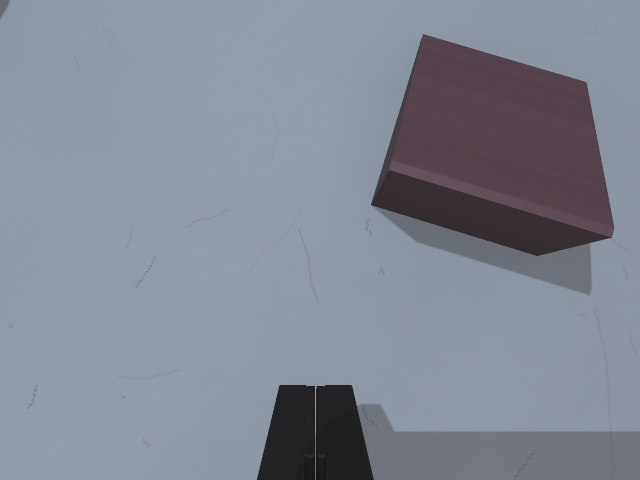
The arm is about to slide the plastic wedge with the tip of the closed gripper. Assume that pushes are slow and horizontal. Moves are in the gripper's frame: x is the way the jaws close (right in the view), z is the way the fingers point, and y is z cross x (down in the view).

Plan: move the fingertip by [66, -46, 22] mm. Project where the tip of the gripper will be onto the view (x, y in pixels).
[620, 190]

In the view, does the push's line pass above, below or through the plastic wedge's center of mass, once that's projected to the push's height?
Below it

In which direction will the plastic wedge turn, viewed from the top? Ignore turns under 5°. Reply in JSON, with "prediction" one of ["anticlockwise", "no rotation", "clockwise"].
{"prediction": "anticlockwise"}

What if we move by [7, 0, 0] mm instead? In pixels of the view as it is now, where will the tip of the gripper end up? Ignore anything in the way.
[348, 434]

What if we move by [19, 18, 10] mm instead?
[398, 470]

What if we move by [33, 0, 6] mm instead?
[470, 416]

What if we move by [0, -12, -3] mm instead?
[315, 394]
